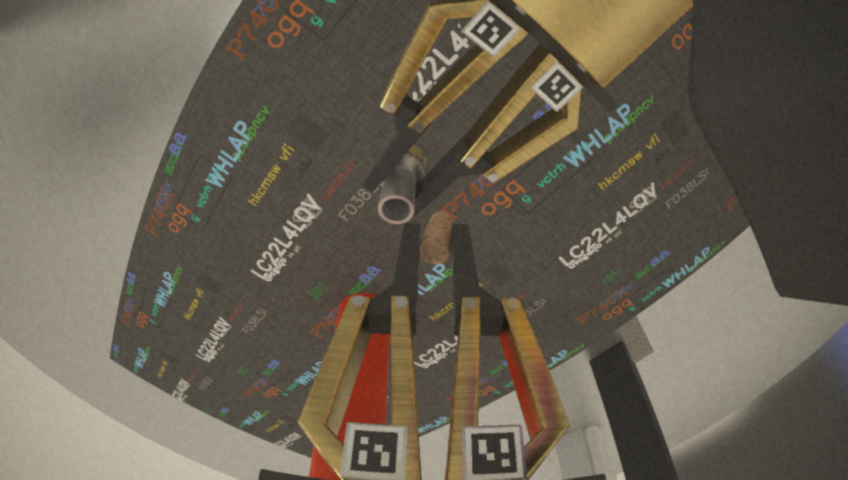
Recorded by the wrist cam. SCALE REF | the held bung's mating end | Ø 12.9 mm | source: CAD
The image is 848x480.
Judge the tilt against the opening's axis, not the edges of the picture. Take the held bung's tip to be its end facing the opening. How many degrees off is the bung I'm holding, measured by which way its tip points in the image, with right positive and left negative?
9°
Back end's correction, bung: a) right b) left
a
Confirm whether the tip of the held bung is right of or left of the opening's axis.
right
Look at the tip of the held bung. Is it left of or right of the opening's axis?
right
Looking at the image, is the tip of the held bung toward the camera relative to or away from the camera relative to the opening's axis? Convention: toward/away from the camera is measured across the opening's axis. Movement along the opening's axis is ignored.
away
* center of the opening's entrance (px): (395, 210)
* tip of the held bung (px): (441, 219)
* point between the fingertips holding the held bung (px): (435, 234)
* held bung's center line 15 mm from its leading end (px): (436, 239)
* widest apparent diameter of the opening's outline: 29 px
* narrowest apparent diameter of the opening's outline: 23 px
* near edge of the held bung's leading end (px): (442, 211)
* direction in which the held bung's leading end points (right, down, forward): [0.19, -0.62, 0.76]
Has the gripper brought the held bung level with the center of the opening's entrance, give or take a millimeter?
yes
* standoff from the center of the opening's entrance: 1.0 mm
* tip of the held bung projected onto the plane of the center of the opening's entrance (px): (441, 218)
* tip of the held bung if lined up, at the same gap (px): (395, 211)
